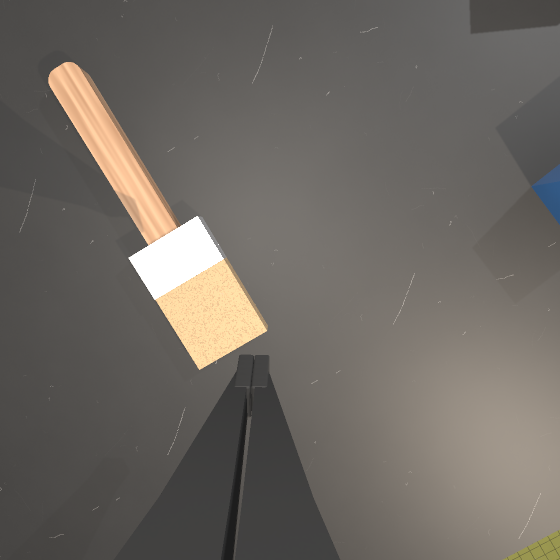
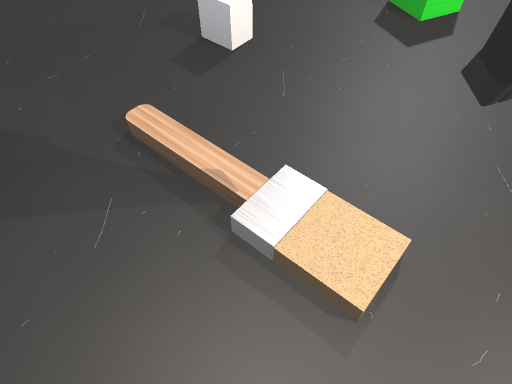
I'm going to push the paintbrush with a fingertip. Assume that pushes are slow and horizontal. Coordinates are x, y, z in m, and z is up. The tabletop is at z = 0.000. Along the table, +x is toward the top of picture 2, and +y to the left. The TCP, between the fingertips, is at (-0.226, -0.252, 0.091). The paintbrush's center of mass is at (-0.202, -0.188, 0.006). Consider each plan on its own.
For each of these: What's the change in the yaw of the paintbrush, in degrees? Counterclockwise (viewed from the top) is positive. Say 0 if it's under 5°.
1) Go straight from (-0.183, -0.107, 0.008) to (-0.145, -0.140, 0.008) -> -15
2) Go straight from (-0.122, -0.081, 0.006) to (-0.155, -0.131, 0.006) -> 0
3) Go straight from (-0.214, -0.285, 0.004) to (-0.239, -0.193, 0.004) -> -30
